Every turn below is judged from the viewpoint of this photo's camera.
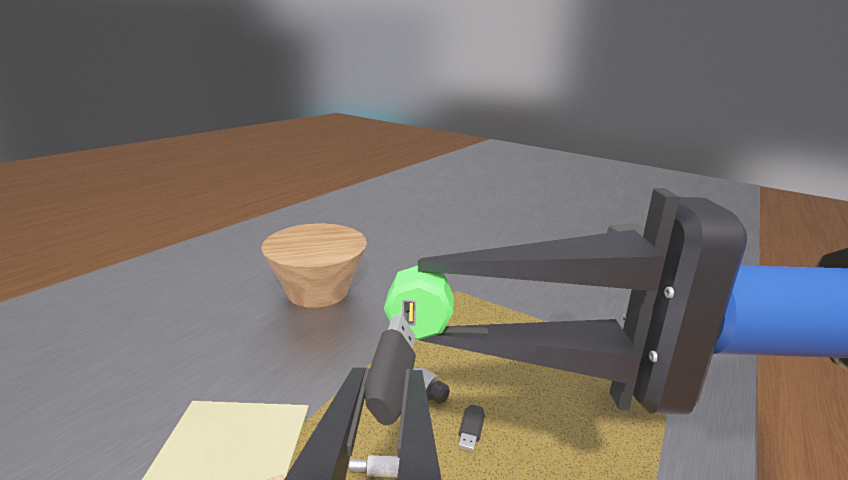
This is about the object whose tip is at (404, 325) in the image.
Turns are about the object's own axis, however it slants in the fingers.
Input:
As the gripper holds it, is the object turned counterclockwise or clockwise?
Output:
counterclockwise
